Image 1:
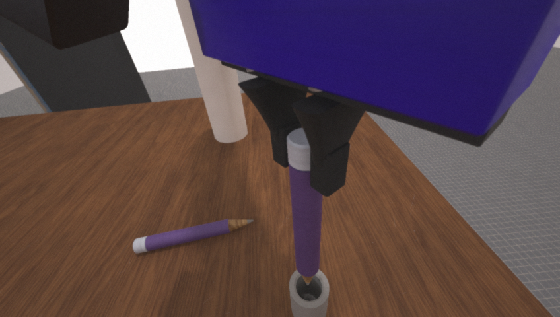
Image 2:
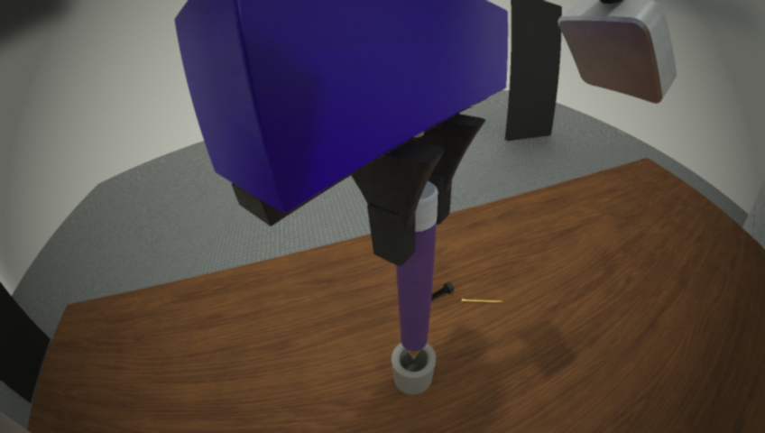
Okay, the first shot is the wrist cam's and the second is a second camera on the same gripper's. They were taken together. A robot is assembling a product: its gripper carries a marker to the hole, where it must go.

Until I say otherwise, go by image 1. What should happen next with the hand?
It's lined up and straight, so guide it straight in.
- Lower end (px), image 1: [307, 284]
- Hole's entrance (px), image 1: [308, 285]
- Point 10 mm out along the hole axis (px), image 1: [308, 279]
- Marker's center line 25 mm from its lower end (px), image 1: [307, 268]
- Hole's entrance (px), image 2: [413, 357]
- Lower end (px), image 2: [413, 358]
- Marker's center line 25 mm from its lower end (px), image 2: [414, 342]
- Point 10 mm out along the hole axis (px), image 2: [413, 352]
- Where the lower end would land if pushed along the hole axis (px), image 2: [413, 359]
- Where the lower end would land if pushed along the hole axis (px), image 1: [307, 285]
